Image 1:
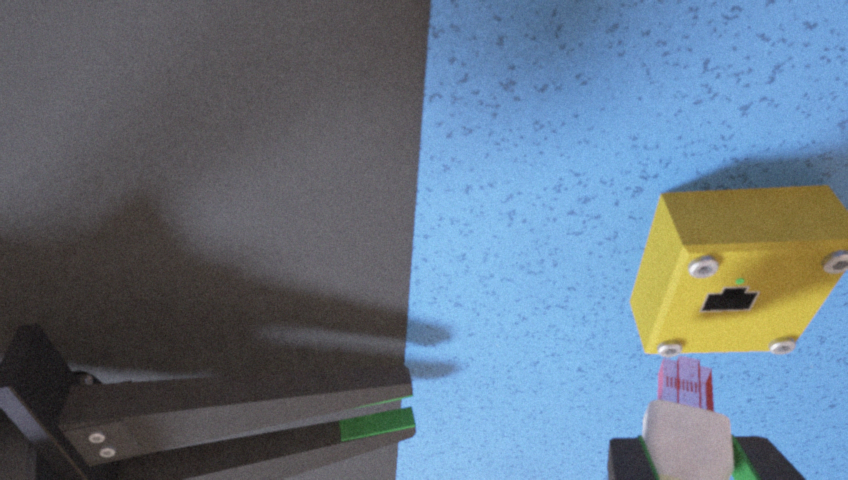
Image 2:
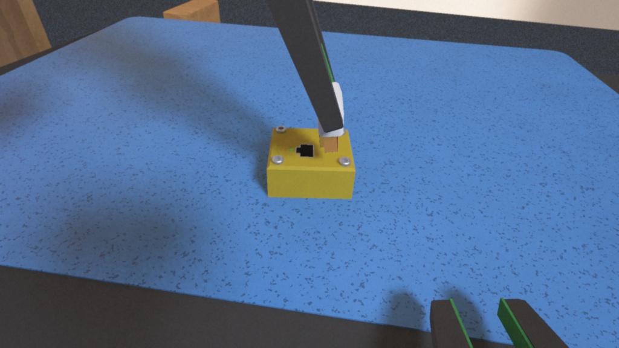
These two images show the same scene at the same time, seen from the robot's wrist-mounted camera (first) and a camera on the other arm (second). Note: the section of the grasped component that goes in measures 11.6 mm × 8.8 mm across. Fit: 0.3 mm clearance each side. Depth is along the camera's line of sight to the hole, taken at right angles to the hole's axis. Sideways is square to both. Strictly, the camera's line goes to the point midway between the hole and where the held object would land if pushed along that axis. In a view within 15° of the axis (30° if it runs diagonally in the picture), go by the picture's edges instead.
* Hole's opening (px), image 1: [729, 301]
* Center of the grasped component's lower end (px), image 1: [684, 370]
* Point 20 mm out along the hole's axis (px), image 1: [759, 368]
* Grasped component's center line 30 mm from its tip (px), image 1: [685, 475]
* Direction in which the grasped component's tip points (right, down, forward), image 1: [0.33, -0.62, 0.71]
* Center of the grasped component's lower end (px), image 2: [330, 143]
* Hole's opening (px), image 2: [306, 150]
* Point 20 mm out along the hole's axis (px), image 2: [308, 118]
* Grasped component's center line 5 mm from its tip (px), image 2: [330, 137]
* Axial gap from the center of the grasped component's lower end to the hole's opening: 0.0131 m
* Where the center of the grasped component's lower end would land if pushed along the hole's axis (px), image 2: [328, 164]
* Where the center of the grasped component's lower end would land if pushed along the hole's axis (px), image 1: [670, 328]
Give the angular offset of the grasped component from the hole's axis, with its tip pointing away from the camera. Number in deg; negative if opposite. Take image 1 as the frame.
13
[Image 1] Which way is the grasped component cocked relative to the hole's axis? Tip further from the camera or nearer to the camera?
Further
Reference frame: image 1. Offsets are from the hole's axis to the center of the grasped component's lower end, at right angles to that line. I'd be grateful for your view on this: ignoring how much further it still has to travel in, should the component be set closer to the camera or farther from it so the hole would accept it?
closer
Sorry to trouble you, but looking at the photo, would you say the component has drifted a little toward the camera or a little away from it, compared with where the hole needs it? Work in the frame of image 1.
away
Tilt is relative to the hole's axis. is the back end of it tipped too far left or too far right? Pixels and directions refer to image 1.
left
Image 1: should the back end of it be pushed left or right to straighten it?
right
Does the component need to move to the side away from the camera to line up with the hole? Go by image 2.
Yes
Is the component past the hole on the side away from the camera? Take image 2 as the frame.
No
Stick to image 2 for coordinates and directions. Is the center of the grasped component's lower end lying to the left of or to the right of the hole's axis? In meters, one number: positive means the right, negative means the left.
0.0124
